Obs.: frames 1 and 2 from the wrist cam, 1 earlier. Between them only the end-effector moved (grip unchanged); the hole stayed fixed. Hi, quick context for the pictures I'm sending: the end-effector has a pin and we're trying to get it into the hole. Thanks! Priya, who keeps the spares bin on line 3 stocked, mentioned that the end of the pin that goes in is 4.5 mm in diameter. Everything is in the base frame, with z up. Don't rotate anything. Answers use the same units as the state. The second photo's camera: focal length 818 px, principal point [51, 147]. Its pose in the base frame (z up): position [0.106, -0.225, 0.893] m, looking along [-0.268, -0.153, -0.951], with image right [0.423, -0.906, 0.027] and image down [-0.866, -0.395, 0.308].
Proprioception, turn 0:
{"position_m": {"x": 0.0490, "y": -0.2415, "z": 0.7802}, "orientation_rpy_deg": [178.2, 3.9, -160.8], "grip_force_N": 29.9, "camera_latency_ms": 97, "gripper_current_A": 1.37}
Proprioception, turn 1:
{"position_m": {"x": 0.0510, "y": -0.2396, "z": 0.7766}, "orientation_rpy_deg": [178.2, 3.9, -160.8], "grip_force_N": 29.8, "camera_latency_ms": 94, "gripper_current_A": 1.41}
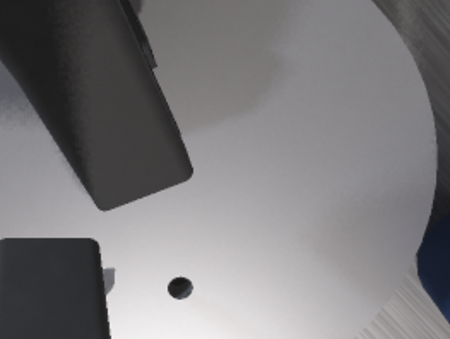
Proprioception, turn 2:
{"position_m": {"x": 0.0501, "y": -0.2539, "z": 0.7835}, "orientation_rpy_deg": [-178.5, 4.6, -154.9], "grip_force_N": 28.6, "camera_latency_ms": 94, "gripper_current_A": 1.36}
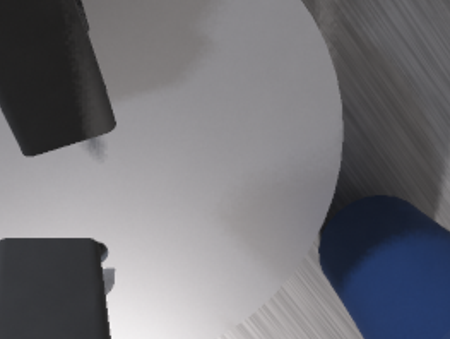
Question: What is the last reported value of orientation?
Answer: [-178.5, 4.6, -154.9]

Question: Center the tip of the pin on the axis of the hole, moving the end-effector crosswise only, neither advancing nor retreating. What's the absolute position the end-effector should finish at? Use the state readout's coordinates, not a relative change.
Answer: {"x": 0.0453, "y": -0.2541, "z": 0.7835}
